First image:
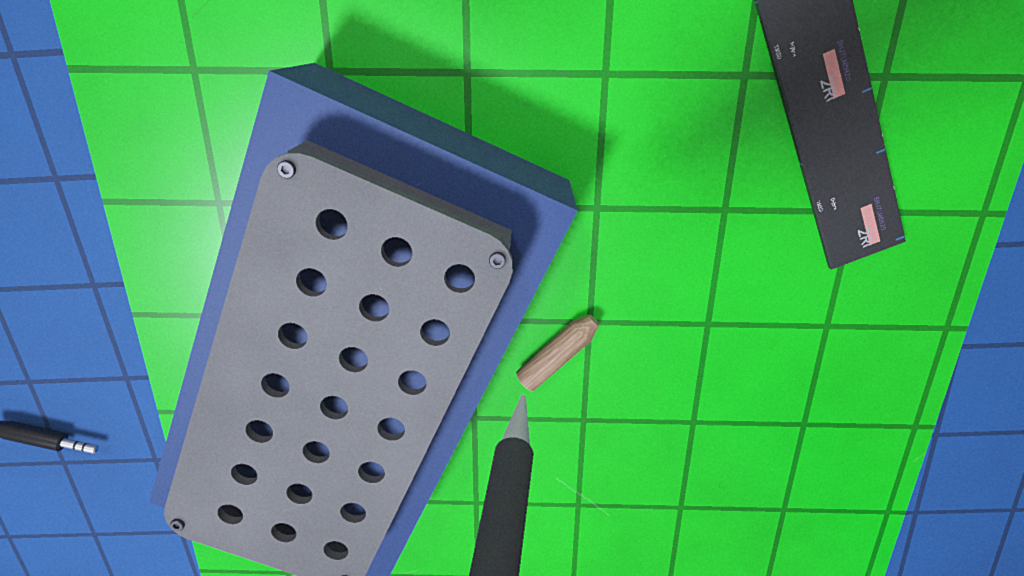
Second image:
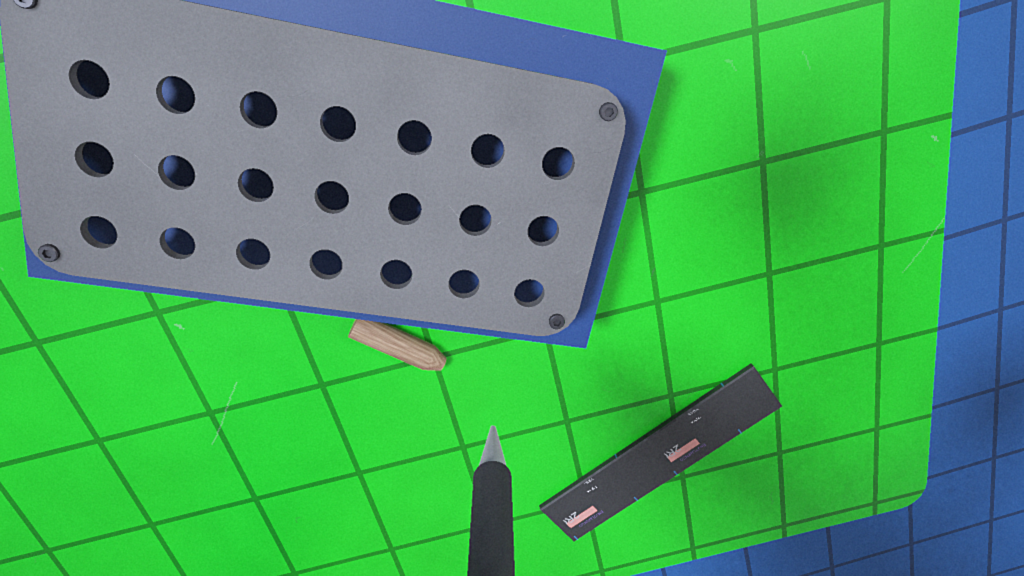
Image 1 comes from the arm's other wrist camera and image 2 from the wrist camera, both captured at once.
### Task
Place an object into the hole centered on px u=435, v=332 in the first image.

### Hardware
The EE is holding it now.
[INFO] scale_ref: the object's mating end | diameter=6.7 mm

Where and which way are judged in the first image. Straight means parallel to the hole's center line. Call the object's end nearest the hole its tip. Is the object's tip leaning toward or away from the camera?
It's leaning toward the camera.
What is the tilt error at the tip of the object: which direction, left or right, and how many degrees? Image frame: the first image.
Right, 4.6°
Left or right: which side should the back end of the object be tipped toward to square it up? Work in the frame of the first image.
Right
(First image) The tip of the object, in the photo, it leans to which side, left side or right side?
right
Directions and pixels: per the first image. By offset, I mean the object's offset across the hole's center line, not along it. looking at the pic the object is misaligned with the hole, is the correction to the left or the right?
to the left
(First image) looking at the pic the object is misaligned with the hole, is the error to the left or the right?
to the right
